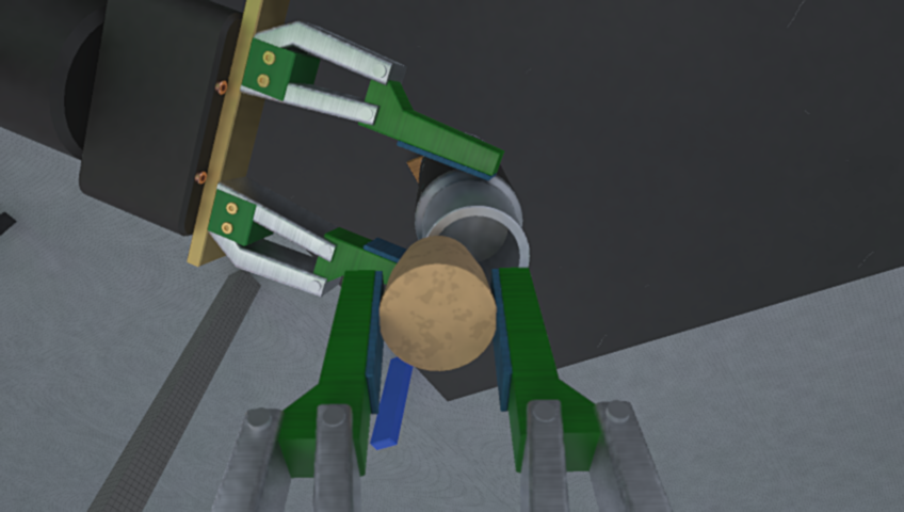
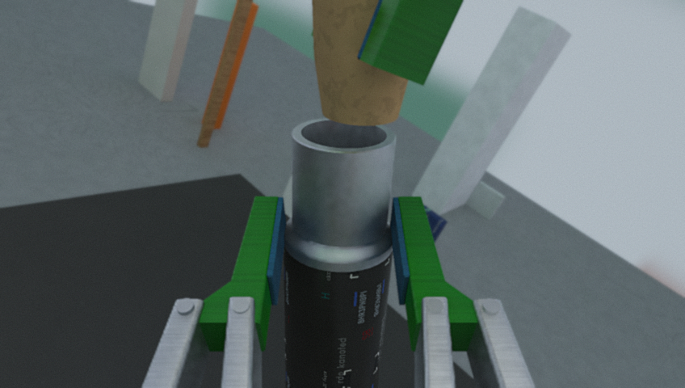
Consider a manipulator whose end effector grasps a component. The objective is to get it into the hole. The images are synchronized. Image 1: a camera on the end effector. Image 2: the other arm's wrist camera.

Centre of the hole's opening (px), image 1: (475, 258)
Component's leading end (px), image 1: (437, 271)
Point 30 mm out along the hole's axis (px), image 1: (483, 297)
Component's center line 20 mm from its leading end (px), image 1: (437, 298)
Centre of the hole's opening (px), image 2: (343, 132)
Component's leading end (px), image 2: (360, 113)
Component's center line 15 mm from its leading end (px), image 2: (363, 61)
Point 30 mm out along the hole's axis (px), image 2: (348, 37)
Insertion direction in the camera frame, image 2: [-0.04, 0.89, 0.45]
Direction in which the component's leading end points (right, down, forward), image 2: [-0.04, 0.89, 0.45]
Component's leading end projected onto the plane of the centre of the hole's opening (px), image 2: (358, 145)
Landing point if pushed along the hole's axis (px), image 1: (437, 259)
